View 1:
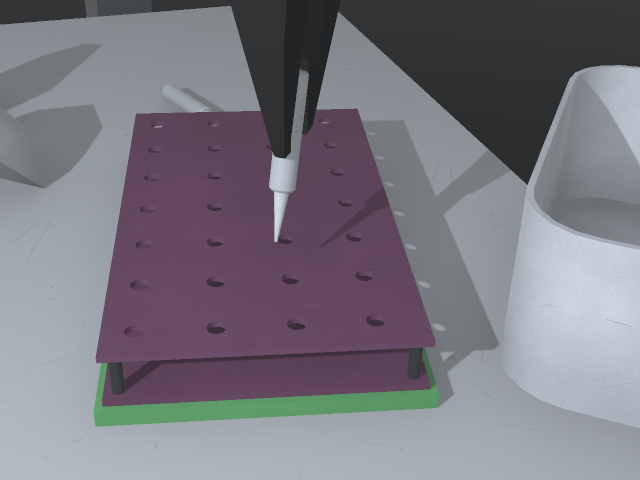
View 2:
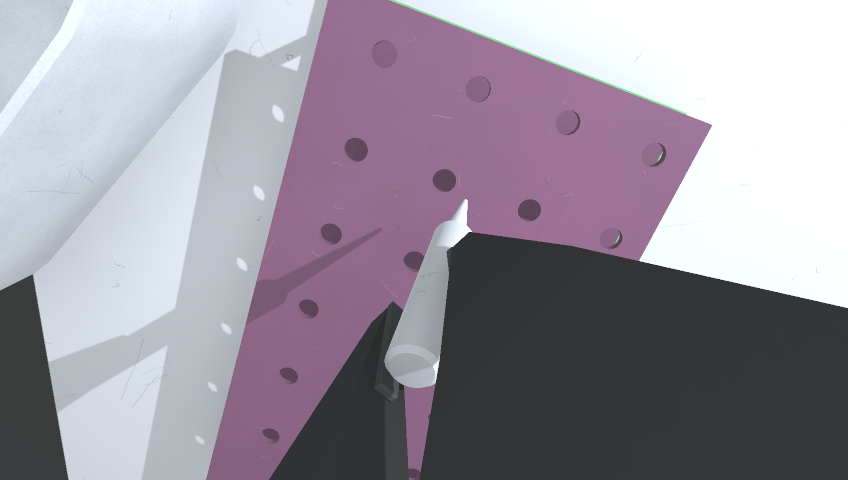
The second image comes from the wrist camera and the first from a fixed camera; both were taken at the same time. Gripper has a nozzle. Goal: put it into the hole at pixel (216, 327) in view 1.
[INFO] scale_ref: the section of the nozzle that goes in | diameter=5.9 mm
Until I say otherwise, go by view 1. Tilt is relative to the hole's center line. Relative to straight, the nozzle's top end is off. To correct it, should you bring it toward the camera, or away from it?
toward
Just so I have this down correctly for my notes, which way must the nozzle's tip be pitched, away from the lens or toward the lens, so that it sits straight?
Away
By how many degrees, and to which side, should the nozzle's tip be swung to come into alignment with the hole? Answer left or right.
7 degrees, right
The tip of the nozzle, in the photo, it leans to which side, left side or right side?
left
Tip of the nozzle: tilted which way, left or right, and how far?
7° to the left
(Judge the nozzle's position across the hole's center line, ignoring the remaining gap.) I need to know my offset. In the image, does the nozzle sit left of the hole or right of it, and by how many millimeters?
Right of it, 23 mm
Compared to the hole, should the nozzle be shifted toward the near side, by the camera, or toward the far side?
Toward the near side, 30 mm.
